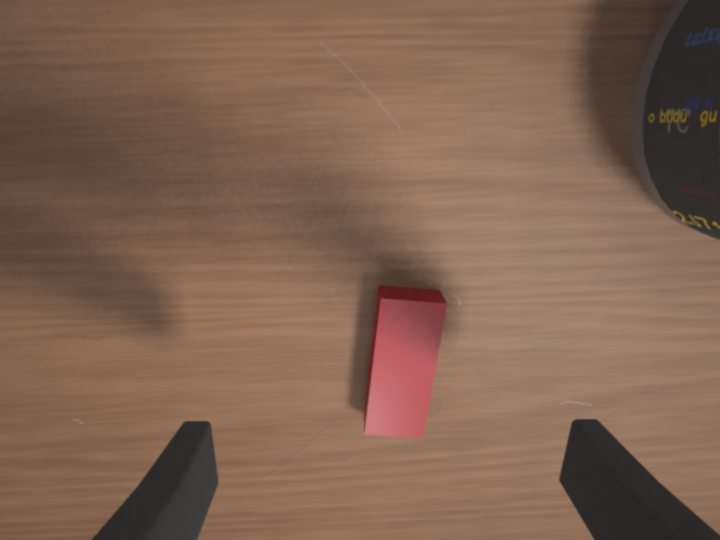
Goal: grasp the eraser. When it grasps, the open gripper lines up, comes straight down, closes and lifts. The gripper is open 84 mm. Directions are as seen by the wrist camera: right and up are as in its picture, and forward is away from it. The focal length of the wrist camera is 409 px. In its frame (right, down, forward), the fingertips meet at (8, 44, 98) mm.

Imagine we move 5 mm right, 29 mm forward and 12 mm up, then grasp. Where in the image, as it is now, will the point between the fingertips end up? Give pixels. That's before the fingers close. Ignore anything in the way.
(400, 371)

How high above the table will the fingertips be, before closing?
14 mm

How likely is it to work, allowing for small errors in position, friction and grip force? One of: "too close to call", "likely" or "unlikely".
unlikely
